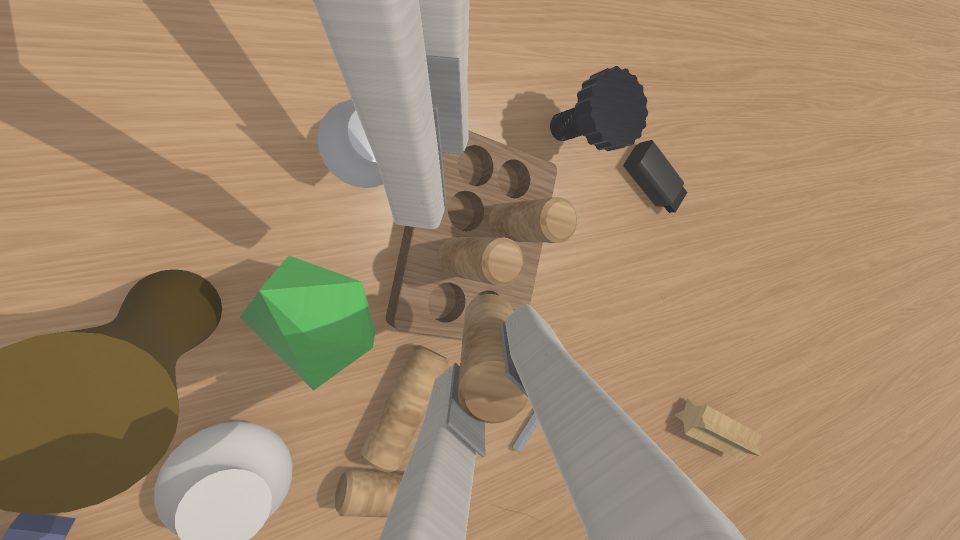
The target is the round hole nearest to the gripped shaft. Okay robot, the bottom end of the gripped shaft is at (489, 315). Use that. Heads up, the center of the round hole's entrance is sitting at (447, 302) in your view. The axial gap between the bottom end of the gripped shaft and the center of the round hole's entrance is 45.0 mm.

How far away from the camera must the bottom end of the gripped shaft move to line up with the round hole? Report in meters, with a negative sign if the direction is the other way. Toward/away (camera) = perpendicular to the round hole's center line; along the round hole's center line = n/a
0.0018
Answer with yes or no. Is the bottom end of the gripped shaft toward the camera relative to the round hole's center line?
Yes
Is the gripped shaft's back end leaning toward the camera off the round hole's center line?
Yes
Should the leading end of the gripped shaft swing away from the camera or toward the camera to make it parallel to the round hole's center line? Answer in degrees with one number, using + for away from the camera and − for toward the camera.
-22
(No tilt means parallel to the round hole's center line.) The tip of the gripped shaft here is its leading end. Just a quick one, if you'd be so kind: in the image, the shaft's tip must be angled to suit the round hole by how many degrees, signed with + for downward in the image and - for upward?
+21°
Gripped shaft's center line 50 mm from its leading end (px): (492, 381)
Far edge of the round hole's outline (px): (464, 308)
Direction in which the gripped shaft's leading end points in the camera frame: [0.00, -0.28, 0.96]
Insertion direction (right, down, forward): [-0.46, -0.07, 0.88]
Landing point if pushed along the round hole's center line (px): (444, 300)
